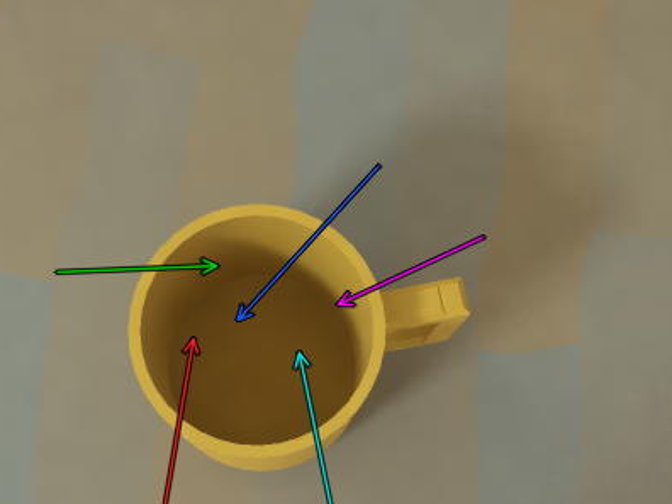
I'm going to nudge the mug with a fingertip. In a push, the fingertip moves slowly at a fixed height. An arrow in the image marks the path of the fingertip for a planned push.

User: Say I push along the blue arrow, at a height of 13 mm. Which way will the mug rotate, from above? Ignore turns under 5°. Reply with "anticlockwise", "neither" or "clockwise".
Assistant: anticlockwise
